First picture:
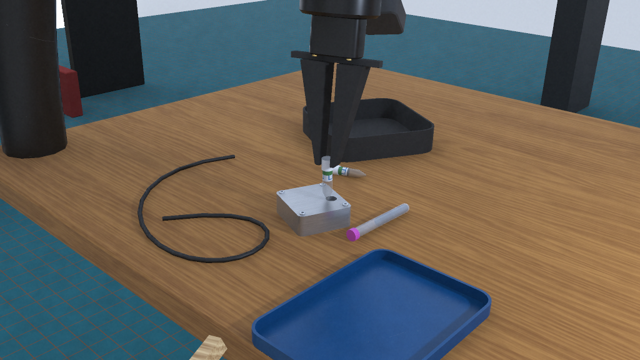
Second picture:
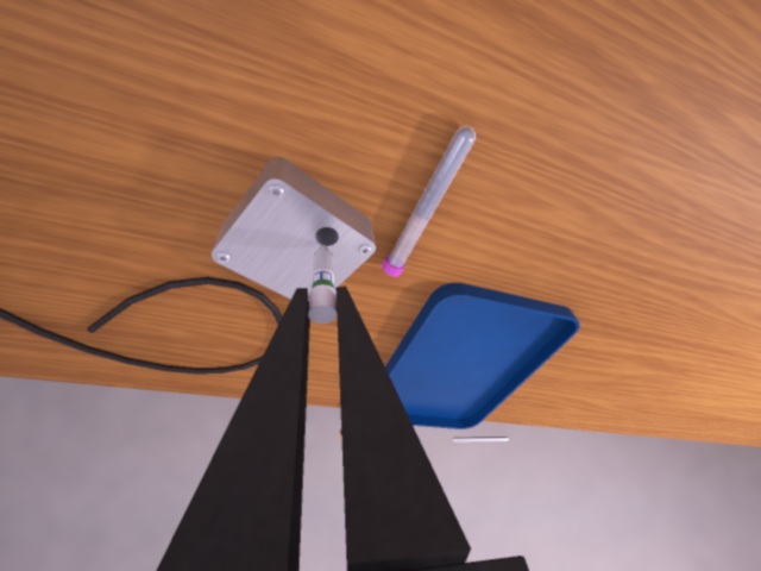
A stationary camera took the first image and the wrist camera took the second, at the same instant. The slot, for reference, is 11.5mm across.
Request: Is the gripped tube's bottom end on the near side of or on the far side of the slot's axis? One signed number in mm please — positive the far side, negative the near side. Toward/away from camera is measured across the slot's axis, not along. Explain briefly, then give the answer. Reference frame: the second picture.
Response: The second picture: tip at (323, 246), slot at (327, 236)
The first picture: tip at (327, 199), slot at (331, 198)
Let g be the gap along the axis, d the offset away from the second picture's camera, and s the offset to the right in the second picture
s ≈ -1.9 mm
In the second picture it looks 4.6 mm out along the axis: 0.58 g + 0.81 d + 0.01 s = 4.6
In the first picture it looks -0.7 mm out along the axis: 0.9 g - 0.39 d - 0.18 s = -0.7
Solving: g = 1.0 mm, d = 5.0 mm
Answer: 5.0
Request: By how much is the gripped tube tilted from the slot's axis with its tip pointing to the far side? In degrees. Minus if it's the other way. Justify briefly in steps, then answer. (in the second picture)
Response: Tip at (323, 246)
30 mm back along its center line: (322, 289)
If it were straight, that would be at (323, 287)
The difference has a component of 1.6 px to the far side
At about 1.65 px/mm, that's 1.6 / 1.65 = 1.0 mm
Its rear end leans asin(1.0 / 30) = 2° that way, so its tip points to the near side
Answer: -2
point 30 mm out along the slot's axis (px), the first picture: (331, 171)
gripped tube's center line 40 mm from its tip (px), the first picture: (327, 162)
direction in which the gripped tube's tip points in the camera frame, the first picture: [0.00, 0.90, 0.43]
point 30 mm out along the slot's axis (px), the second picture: (327, 277)
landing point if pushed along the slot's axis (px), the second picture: (323, 244)
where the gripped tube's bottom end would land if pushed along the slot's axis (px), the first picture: (327, 200)
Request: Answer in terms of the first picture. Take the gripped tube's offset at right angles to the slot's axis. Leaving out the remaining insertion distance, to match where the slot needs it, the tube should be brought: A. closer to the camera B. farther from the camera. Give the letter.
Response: B
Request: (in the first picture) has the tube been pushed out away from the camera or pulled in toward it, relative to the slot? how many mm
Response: pulled in toward the camera, 3.7 mm
